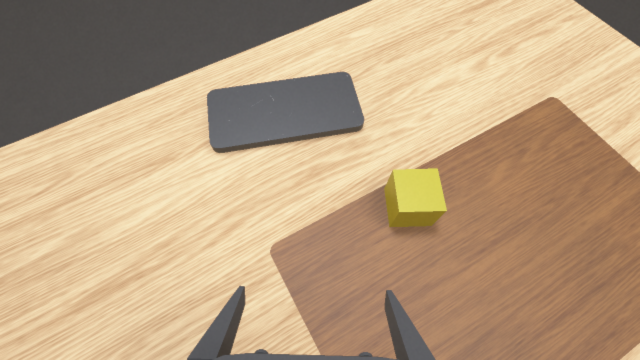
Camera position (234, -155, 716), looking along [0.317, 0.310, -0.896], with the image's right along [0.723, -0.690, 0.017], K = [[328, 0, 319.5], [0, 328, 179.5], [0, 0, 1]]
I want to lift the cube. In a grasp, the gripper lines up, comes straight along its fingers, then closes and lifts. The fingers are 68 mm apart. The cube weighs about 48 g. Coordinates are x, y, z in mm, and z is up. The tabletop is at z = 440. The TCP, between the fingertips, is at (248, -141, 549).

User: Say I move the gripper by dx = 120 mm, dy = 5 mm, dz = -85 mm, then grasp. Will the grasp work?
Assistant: Yes.
